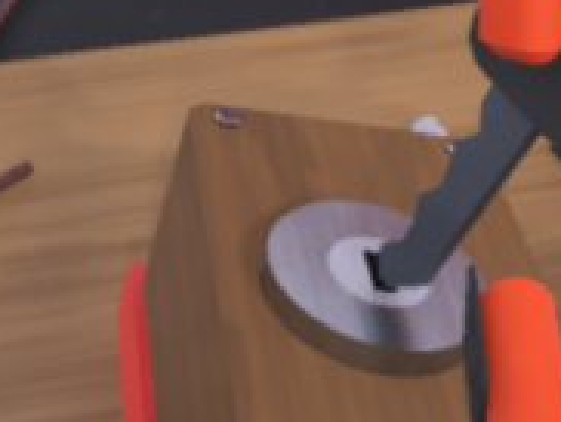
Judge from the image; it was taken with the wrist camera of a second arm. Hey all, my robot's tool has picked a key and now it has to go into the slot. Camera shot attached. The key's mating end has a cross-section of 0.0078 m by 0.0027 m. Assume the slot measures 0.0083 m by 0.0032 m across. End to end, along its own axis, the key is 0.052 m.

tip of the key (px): [390, 280]
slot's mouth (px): [379, 271]
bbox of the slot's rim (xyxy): [361, 249, 398, 293]
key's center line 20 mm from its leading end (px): [476, 162]
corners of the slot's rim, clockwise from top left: [361, 249], [384, 252], [398, 293], [373, 291]
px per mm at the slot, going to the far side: 4.5
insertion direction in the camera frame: [-0.26, 0.88, 0.40]
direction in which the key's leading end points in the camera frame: [-0.50, 0.79, 0.37]
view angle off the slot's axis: 55 deg
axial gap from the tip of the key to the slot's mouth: 2.1 mm
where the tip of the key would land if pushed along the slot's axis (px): [385, 294]
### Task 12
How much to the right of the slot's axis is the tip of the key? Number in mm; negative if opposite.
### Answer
1.7
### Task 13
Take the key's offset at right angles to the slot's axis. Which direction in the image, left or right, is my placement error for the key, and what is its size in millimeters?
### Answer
Right, 1.7 mm
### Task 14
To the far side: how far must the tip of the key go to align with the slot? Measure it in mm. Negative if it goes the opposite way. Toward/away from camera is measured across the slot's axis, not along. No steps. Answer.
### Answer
4.1
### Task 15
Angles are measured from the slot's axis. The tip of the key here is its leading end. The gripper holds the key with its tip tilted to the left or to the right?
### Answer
The tip is tilted to the left.
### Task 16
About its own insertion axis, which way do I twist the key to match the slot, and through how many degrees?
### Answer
Clockwise, through 30 degrees.
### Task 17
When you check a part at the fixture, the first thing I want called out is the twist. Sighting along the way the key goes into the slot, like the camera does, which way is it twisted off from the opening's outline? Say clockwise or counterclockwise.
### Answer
counterclockwise
